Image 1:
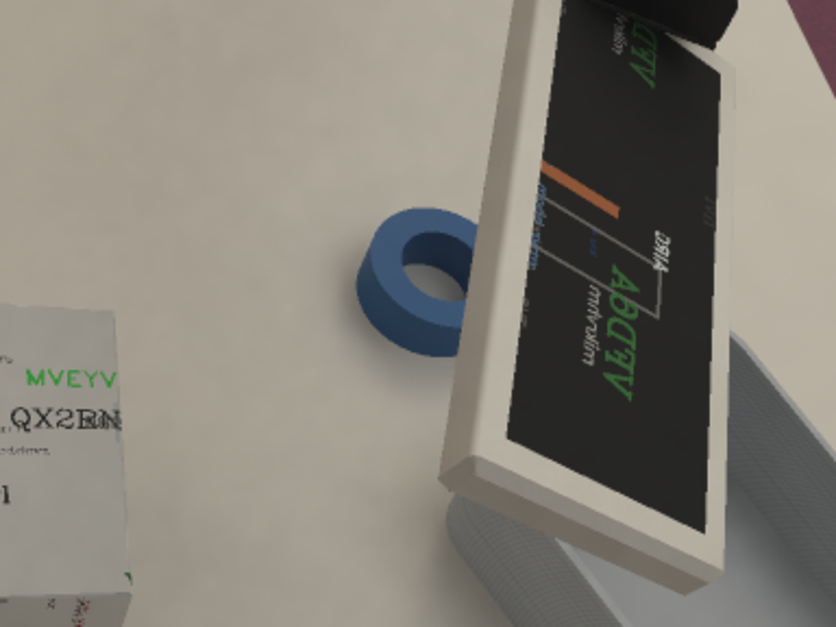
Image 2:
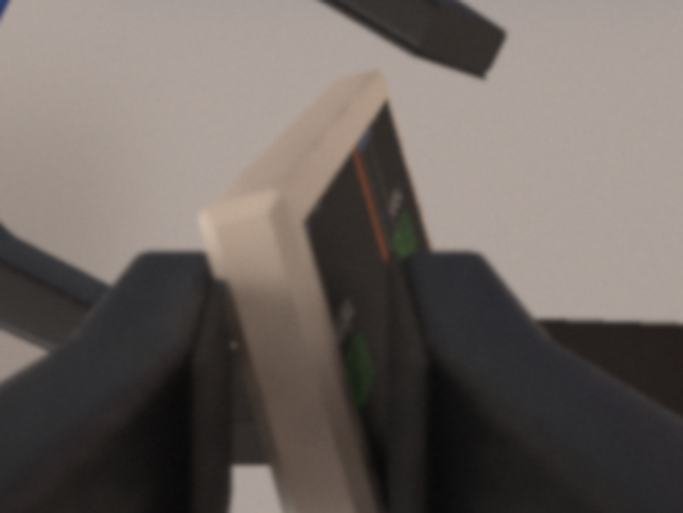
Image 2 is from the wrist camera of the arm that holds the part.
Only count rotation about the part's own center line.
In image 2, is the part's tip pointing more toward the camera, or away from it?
away
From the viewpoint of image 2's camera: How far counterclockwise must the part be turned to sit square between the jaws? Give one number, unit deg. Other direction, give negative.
-16
